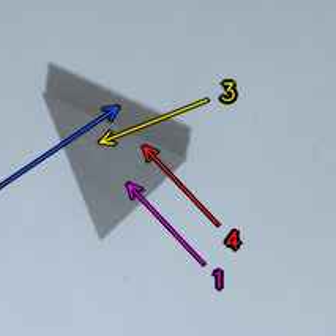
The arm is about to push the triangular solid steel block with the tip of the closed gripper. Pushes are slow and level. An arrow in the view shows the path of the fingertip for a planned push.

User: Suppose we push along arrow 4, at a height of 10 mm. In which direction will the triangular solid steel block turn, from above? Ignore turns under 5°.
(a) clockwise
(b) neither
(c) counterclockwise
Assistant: c
